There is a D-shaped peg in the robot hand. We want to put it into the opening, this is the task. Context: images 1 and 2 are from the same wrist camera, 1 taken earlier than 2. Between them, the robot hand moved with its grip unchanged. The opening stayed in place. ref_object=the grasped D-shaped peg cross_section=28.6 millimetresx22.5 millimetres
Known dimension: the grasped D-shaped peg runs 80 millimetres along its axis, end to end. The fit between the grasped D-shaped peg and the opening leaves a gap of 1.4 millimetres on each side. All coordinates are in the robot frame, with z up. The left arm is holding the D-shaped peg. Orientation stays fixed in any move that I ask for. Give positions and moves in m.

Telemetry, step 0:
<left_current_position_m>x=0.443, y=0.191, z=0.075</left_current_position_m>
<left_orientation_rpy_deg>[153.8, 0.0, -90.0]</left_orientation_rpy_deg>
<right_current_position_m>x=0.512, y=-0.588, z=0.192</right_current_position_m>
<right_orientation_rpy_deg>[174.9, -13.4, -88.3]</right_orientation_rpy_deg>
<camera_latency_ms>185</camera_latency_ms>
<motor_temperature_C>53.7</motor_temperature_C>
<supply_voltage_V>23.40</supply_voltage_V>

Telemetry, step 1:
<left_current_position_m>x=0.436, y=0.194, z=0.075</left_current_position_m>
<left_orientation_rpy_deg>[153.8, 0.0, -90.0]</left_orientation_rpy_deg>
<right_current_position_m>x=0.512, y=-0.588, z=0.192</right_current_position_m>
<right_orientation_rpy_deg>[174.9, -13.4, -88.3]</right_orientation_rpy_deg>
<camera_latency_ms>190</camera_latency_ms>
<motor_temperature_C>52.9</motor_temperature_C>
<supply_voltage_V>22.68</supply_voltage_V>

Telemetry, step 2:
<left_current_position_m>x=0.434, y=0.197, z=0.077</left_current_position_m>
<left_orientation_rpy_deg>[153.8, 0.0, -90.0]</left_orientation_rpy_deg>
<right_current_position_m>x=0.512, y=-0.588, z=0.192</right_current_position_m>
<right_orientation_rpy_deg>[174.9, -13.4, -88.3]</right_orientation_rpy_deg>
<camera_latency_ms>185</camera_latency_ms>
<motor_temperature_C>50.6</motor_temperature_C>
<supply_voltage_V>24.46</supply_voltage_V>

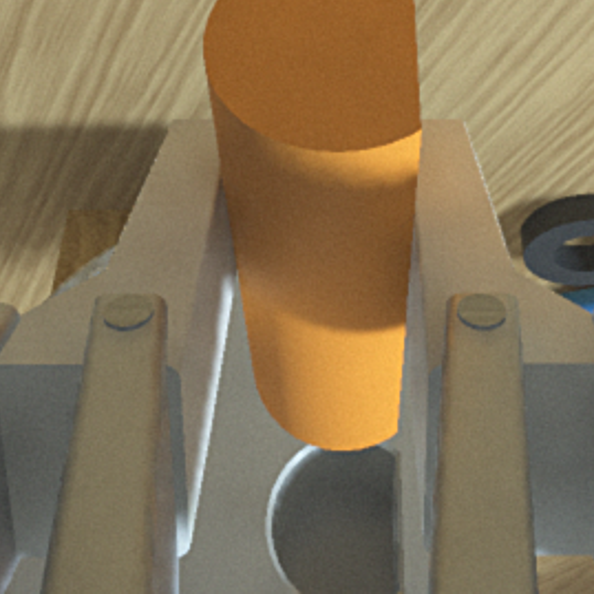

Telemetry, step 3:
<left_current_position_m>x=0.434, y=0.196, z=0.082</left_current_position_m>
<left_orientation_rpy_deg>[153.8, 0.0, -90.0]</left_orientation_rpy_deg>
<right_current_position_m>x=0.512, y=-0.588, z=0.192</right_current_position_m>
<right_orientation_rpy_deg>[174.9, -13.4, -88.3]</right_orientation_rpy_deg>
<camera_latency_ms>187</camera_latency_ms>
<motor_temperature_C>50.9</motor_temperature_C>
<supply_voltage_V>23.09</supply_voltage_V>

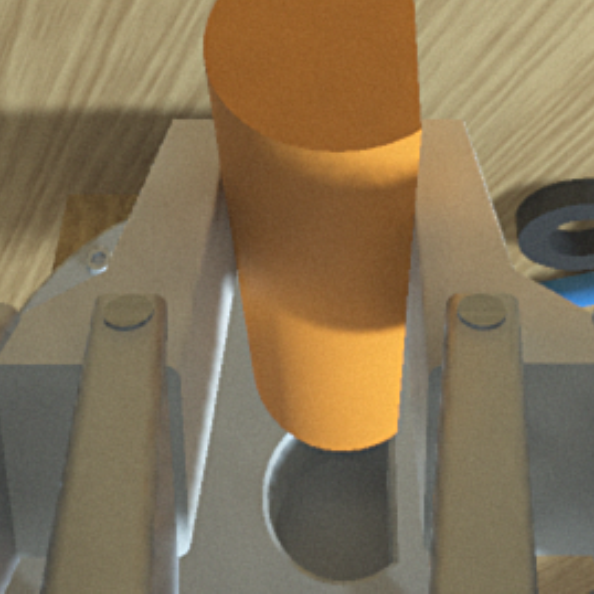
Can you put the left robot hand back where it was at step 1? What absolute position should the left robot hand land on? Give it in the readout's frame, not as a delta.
x=0.436, y=0.194, z=0.075
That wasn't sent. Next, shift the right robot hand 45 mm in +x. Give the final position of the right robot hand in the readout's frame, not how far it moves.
x=0.557, y=-0.588, z=0.192
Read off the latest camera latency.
187 ms
